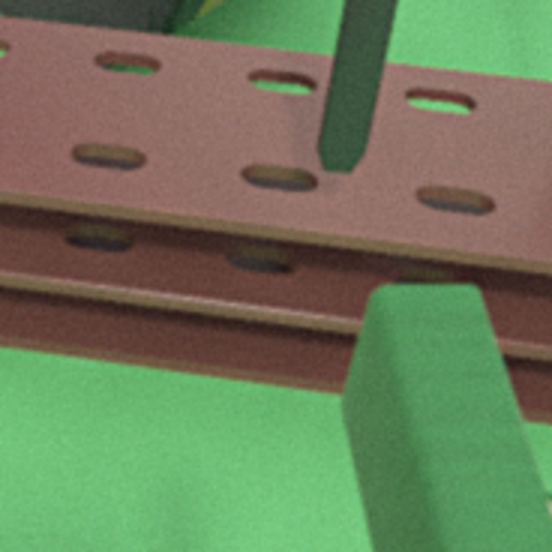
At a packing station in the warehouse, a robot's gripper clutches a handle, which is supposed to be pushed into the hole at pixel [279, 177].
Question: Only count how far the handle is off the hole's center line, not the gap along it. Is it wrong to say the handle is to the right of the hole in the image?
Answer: No
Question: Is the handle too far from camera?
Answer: No
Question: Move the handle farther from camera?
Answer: Yes
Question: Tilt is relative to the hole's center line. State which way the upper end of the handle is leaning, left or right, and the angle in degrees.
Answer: Left, 2 degrees
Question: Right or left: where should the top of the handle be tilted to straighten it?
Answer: right
